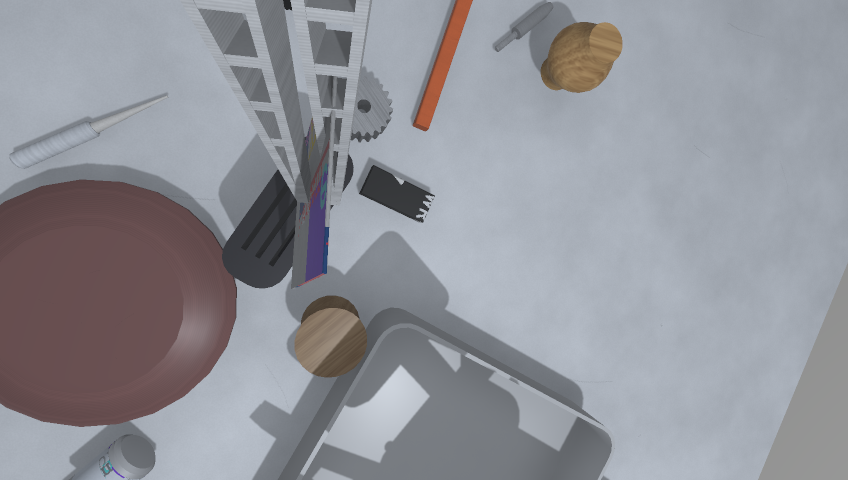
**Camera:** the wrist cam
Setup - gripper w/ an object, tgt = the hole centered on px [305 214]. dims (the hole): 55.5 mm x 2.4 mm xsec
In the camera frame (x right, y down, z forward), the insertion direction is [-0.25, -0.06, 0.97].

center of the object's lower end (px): (296, 223)
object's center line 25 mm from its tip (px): (302, 209)
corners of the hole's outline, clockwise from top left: (336, 164), (341, 167), (273, 266), (268, 264)
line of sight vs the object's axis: 12°
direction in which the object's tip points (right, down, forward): [-0.39, 0.16, 0.91]
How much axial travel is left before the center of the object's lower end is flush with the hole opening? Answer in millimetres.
Unclear from nearly end-on: probably 5 to 24 mm. A look from the side would settle it.
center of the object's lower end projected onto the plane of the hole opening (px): (299, 221)
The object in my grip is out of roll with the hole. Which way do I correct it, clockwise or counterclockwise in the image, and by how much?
Clockwise, by 29°.
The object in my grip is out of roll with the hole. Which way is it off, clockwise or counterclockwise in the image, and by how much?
Counterclockwise, by 29°.
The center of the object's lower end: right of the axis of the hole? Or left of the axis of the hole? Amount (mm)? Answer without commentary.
2.5 mm left
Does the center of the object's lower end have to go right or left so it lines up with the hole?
right
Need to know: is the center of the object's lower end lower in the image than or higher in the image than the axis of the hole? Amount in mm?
3.2 mm lower
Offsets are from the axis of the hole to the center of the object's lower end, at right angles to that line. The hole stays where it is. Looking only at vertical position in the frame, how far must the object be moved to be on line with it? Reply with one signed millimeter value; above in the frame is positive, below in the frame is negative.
+3.2 mm
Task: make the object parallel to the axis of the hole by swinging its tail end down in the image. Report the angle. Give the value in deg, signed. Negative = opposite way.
13
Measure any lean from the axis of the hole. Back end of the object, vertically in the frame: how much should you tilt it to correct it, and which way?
13°, down
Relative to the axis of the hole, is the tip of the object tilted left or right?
left
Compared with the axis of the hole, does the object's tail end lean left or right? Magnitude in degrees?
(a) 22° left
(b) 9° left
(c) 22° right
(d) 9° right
d
